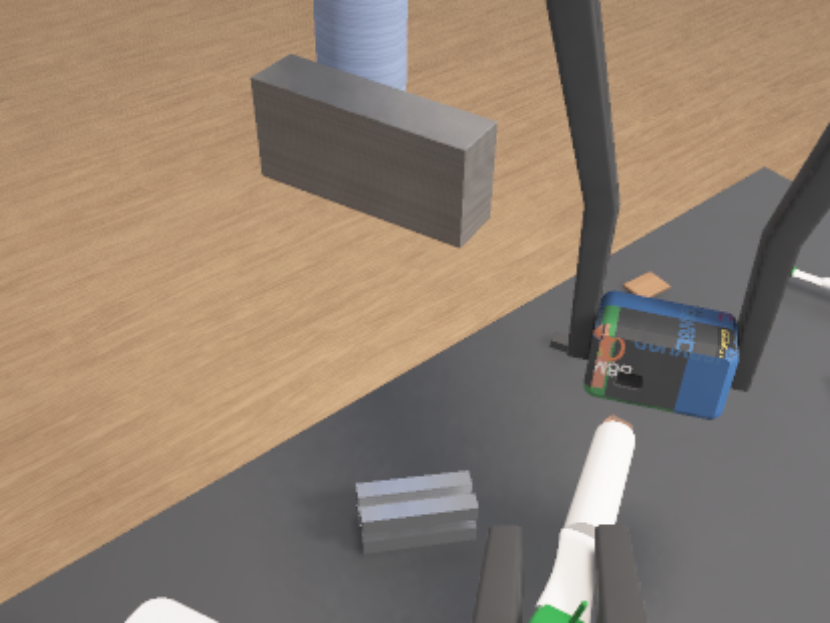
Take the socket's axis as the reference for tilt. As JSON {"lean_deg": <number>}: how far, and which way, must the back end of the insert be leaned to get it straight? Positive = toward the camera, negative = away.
{"lean_deg": -4.0}

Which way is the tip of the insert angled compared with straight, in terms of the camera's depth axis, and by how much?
Away from the camera, 4.0°

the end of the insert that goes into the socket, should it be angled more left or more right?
left

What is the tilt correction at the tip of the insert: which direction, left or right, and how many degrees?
Left, 3.4°

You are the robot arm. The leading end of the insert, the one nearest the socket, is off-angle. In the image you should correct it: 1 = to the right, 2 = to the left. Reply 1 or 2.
2

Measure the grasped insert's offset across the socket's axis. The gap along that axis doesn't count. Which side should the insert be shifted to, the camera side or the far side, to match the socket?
The far side, 4.5 mm.

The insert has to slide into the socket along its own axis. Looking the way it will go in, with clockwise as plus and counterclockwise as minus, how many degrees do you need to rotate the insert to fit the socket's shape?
-15.9°

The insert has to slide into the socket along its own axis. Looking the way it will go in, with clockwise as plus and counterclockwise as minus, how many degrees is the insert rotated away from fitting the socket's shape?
+15.9°
